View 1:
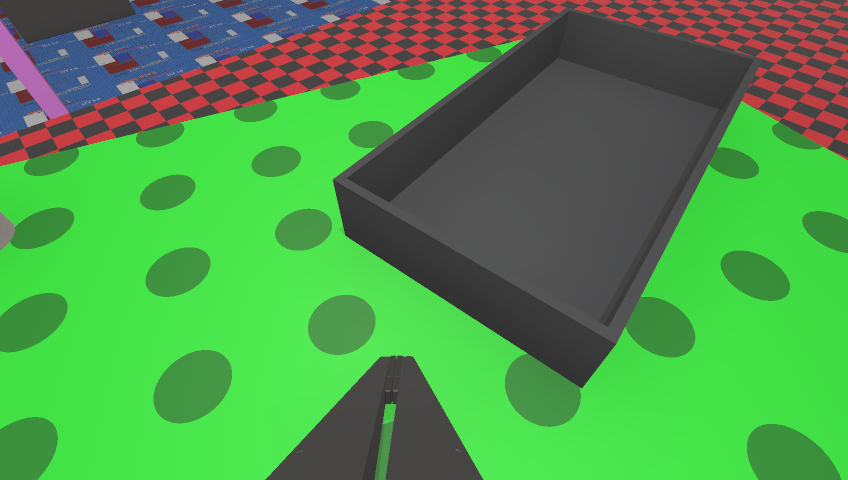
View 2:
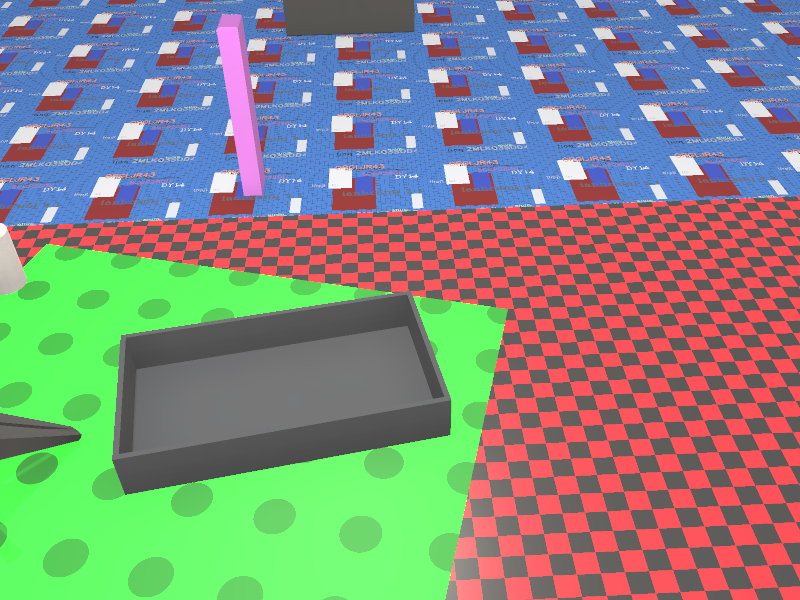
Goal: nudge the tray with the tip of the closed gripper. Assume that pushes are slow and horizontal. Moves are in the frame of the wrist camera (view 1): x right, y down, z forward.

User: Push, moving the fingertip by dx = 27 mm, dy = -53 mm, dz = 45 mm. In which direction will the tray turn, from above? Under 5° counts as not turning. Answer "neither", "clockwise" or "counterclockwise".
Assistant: clockwise

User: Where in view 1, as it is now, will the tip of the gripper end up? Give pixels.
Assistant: (458, 221)

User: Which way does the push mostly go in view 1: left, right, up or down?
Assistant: up

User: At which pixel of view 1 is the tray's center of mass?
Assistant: (568, 150)
